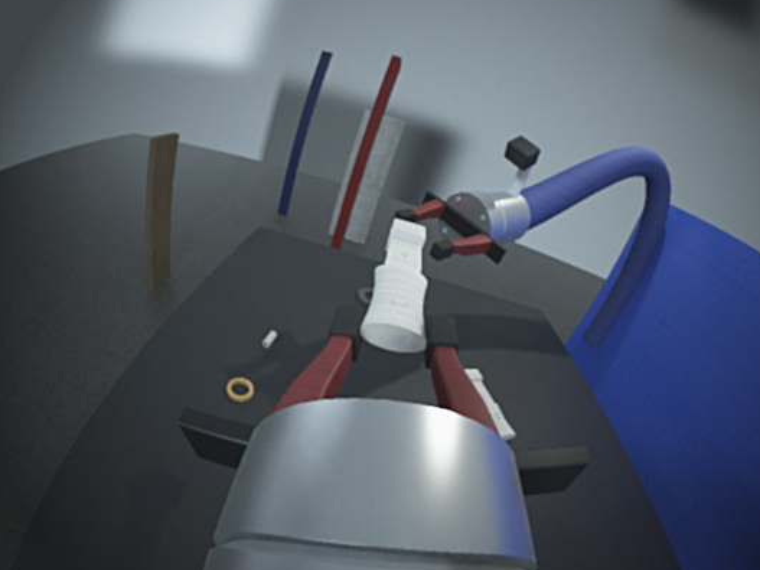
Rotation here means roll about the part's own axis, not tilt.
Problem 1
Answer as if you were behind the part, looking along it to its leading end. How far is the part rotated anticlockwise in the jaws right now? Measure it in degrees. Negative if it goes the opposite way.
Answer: -11
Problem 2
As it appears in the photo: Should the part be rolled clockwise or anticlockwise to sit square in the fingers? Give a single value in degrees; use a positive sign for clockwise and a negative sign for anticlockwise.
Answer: -11
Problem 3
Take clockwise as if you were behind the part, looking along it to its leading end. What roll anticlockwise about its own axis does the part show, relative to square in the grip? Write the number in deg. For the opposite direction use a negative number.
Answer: -11
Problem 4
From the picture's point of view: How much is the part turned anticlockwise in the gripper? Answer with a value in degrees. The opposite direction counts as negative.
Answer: -11
